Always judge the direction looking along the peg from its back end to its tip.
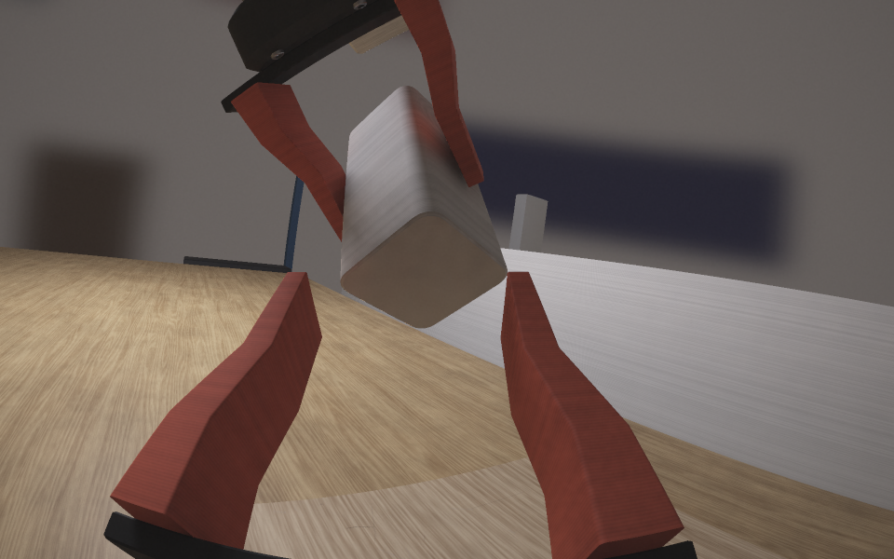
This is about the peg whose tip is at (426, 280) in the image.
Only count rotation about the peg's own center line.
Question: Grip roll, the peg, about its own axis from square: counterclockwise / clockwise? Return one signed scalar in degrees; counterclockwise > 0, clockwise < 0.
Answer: -16
